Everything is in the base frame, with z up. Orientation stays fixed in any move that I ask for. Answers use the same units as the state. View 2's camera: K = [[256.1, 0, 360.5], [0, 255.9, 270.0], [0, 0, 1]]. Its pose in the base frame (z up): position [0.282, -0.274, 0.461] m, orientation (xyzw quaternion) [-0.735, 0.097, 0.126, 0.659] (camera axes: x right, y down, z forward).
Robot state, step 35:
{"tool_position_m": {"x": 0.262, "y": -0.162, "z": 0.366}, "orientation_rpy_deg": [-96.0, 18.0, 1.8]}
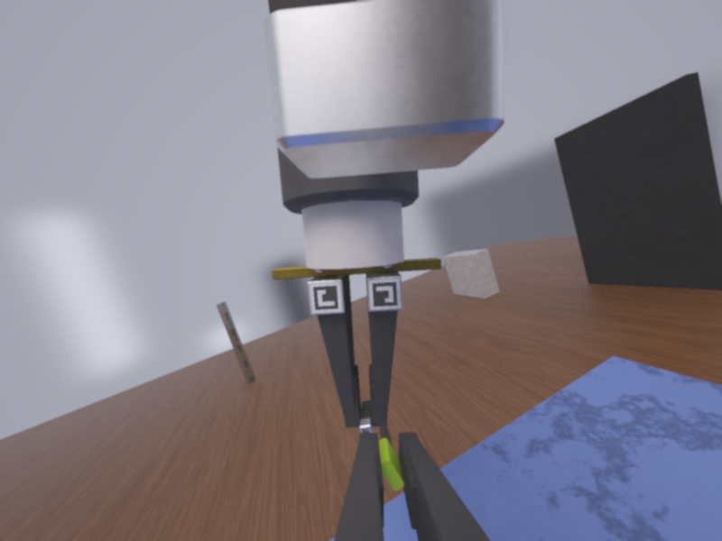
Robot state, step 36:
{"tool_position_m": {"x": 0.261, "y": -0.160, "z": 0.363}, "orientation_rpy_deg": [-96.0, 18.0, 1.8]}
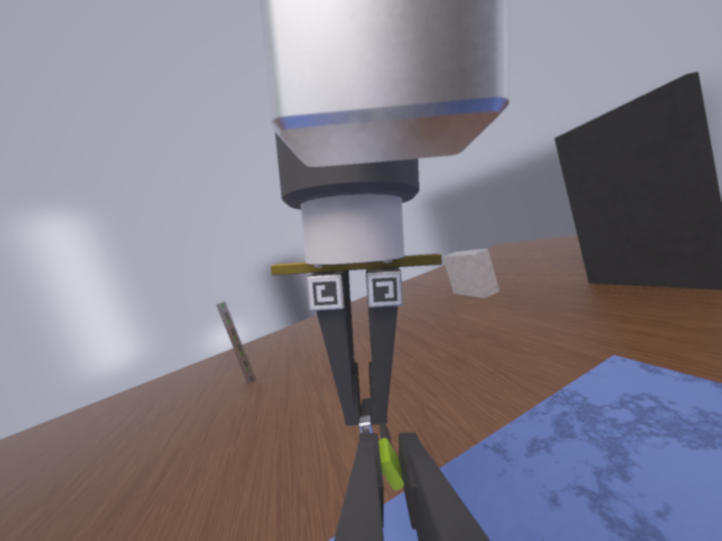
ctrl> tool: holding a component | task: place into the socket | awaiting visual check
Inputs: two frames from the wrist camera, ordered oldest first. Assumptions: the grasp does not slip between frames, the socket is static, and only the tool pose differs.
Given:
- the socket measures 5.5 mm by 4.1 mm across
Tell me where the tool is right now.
{"x": 0.261, "y": -0.160, "z": 0.363}
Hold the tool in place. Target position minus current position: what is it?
{"x": 0.000, "y": 0.000, "z": 0.000}
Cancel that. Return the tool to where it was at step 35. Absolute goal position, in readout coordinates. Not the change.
{"x": 0.262, "y": -0.162, "z": 0.366}
